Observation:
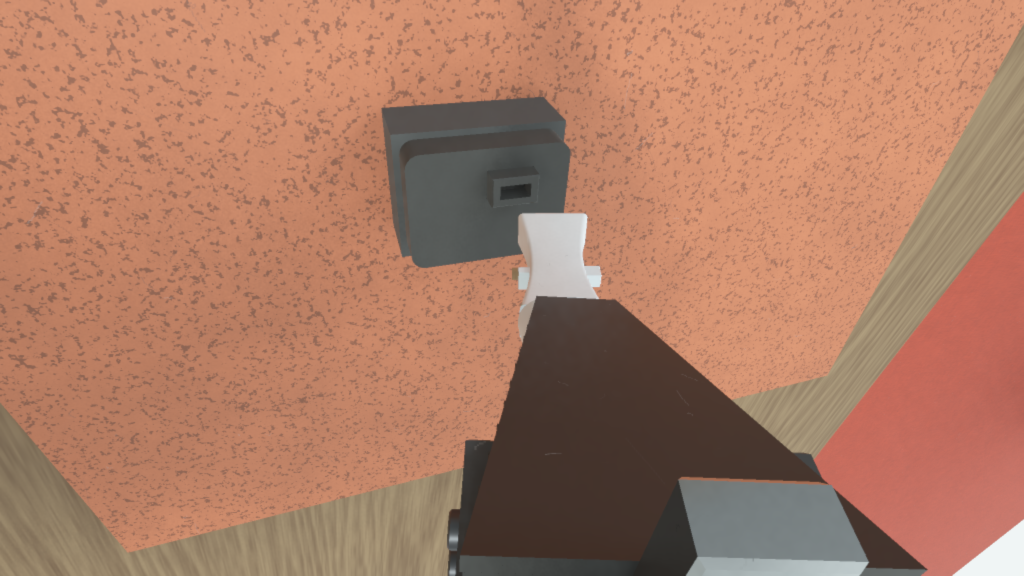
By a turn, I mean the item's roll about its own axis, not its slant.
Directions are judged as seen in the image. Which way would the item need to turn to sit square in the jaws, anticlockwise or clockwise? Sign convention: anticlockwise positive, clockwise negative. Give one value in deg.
-4
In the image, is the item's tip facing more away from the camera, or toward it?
away
